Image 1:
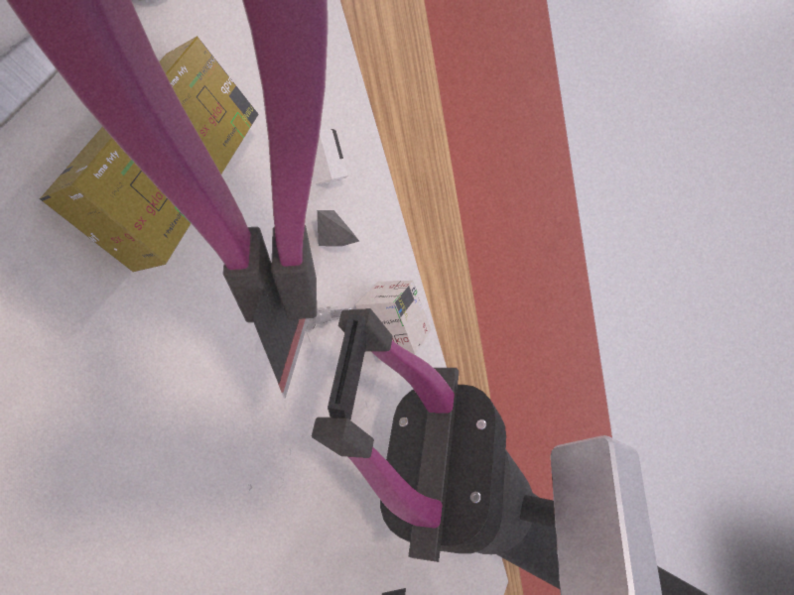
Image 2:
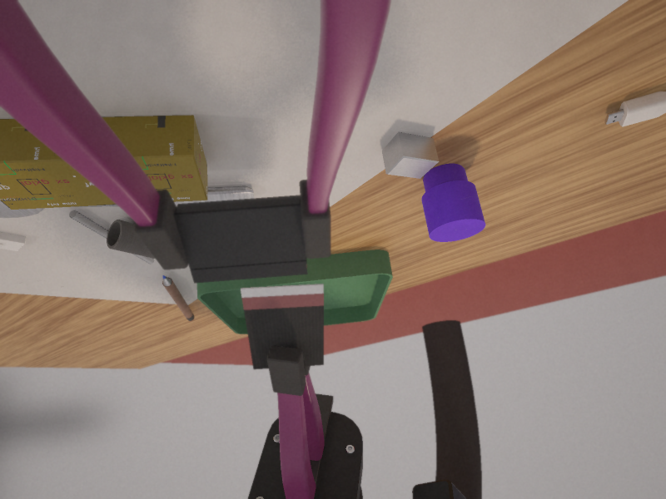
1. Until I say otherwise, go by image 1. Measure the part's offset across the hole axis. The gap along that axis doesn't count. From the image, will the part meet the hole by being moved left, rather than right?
No
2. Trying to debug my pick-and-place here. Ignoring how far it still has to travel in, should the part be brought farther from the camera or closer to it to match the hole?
Farther
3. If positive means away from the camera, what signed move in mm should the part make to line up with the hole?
+2 mm
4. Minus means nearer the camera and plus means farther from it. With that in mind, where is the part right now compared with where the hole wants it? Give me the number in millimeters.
-2 mm
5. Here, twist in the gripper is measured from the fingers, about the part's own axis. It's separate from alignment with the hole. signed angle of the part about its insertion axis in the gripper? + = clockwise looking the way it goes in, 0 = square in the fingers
+14.9°
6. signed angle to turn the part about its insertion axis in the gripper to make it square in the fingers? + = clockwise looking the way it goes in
-14.9°
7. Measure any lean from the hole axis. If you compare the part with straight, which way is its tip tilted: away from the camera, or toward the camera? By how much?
Toward the camera, 2.3 degrees
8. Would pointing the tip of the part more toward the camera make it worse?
Yes
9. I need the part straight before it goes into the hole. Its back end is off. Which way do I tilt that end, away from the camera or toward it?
Toward the camera.
